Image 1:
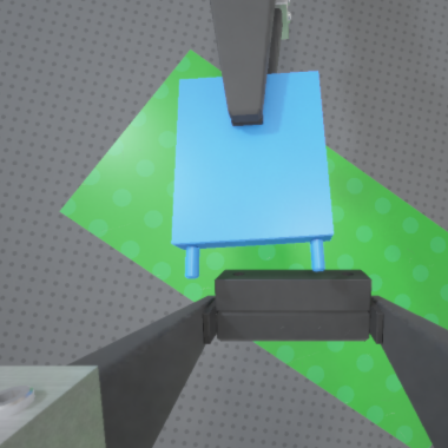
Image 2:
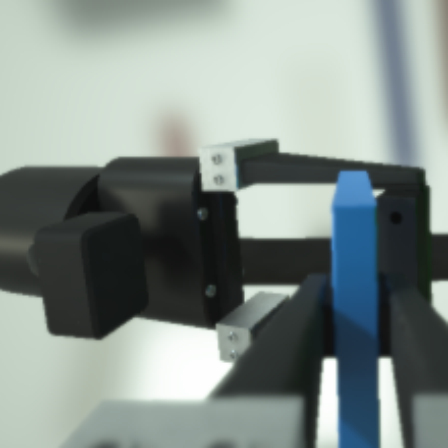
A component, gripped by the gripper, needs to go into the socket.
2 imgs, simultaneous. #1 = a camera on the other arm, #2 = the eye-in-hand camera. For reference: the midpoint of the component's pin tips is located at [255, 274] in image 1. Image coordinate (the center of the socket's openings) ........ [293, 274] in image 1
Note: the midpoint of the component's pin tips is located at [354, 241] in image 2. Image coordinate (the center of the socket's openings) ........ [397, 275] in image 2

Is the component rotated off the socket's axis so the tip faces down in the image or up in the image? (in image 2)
Down
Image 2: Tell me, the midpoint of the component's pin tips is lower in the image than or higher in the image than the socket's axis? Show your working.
Tip at [354, 241], socket at [397, 275]
Gap along the axis ≈ 3.5 mm
Pushed straight in, it lands at [358, 238]
Its miss has a component of 31.2 px up in the image
Scale that way ≈ 2.7 px/mm
Offset = 31.2 / 2.7 = 11.6 mm
Answer: Higher
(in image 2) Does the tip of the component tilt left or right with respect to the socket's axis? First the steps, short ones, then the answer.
Tip at [354, 241]
50 mm back along its center line: [356, 294]
If it were straight, that would be at [283, 301]
The difference has a component of 67.3 px right
At about 3.76 px/mm, that's 67.3 / 3.76 = 17.9 mm
Its tail end leans asin(17.9 / 50) = 21° that way, so its tip points left
Answer: Left
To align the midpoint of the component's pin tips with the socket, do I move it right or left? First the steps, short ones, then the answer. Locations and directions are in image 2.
Tip at [354, 241], socket at [397, 275]
Gap along the axis ≈ 3.5 mm
Pushed straight in, it lands at [358, 238]
Its miss has a component of 40.0 px left
Scale that way ≈ 2.73 px/mm
Offset = 40.0 / 2.73 = 14.7 mm
Answer: Right
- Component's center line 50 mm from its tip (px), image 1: [252, 138]
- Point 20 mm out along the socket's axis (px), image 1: [293, 221]
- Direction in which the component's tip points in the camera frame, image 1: [0.06, 0.97, -0.23]
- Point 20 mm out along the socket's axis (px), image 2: [380, 299]
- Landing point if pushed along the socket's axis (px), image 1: [255, 285]
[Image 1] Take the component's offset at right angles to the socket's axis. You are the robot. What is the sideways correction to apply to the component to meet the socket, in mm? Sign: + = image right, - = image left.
+13.2 mm
